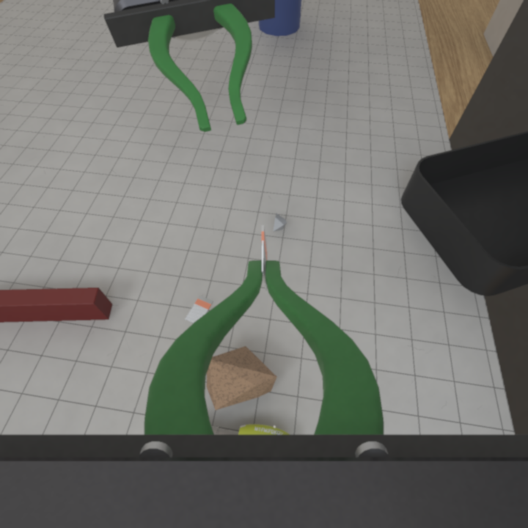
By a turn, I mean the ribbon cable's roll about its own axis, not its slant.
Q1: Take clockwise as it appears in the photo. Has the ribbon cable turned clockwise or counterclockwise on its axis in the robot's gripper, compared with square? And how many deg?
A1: Counterclockwise, 6°
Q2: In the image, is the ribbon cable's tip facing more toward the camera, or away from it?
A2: Away
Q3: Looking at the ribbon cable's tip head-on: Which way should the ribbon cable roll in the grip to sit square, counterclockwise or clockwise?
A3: Counterclockwise
